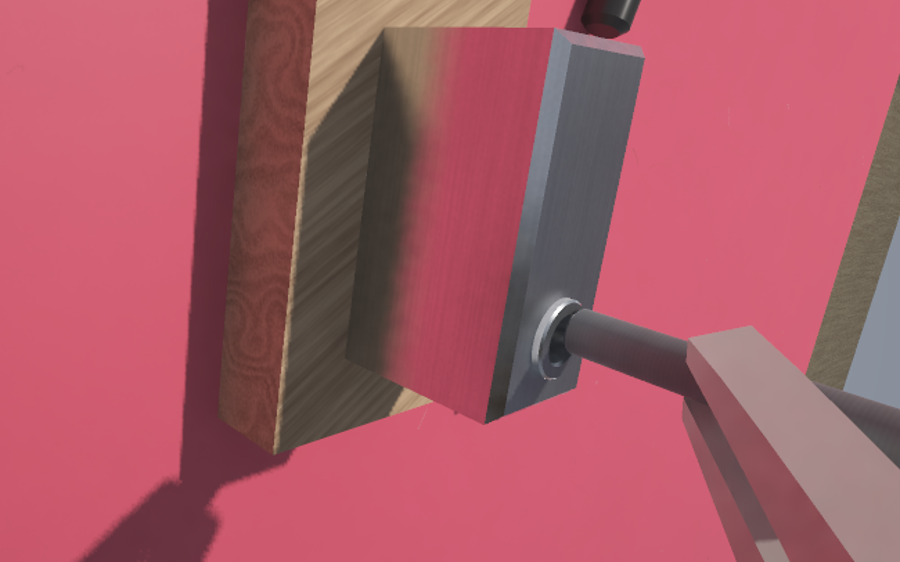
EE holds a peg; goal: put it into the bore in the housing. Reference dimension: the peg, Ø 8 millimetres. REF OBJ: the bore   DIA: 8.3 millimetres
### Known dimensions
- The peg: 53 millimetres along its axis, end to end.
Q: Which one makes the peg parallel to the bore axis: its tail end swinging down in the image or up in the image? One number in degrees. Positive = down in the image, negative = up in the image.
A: -1

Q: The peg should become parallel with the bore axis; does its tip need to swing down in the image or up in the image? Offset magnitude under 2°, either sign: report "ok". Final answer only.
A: ok

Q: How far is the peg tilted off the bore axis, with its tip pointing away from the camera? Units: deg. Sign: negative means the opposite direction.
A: 3

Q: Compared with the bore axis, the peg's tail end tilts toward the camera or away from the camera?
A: toward

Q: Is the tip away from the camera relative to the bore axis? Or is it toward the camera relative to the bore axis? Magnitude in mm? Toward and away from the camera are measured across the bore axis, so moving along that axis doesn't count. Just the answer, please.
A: away, 2 mm

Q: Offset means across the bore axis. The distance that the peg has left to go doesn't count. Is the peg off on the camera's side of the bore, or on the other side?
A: the other side
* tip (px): (575, 330)
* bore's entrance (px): (564, 340)
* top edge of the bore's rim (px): (572, 317)
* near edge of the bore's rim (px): (553, 337)
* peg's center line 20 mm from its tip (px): (698, 373)
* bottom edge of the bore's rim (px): (555, 363)
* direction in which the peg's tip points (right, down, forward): [-0.58, -0.25, 0.77]

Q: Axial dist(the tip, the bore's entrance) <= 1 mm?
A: yes
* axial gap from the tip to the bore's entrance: 0 mm
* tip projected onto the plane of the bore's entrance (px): (573, 329)
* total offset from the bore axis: 3 mm
